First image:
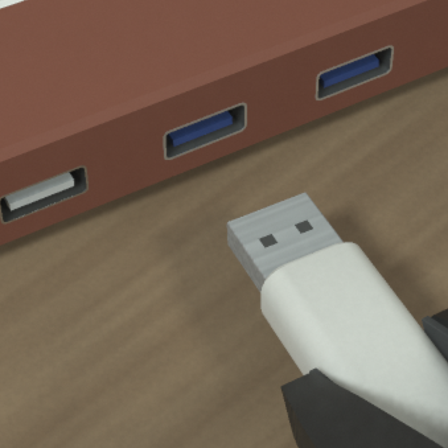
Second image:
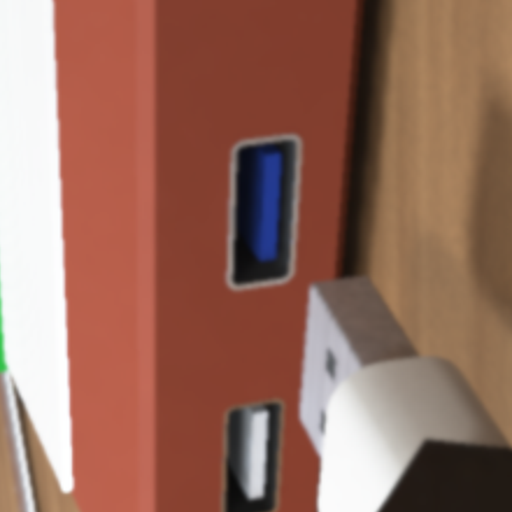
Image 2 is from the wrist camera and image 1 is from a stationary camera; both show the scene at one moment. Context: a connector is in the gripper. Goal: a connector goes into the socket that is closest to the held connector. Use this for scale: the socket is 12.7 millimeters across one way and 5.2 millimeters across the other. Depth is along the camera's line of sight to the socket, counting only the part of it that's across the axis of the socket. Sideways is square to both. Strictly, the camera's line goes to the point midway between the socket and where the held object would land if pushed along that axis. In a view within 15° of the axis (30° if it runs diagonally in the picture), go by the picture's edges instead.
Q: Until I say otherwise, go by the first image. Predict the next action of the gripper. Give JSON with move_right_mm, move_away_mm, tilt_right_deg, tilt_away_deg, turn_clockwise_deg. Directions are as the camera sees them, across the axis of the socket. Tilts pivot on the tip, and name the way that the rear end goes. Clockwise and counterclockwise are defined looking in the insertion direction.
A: {"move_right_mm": 0.2, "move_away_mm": 1.9, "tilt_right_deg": 0, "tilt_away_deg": 4, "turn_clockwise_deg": 0}
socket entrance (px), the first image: (205, 131)
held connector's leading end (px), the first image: (266, 217)
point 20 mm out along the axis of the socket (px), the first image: (273, 225)
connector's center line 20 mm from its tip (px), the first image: (340, 320)
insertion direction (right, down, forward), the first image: [-0.47, -0.63, 0.62]
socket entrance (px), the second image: (263, 214)
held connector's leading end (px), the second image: (332, 347)
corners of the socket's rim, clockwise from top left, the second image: (236, 146), (297, 137), (289, 277), (231, 286)
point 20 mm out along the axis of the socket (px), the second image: (357, 336)
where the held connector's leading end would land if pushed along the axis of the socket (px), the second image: (243, 226)
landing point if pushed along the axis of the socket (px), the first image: (199, 125)

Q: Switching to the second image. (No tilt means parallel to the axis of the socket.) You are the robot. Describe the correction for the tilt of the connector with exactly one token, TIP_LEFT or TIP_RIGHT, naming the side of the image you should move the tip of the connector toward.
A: TIP_LEFT

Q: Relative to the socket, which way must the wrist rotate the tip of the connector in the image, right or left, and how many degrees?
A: Left, 4 degrees
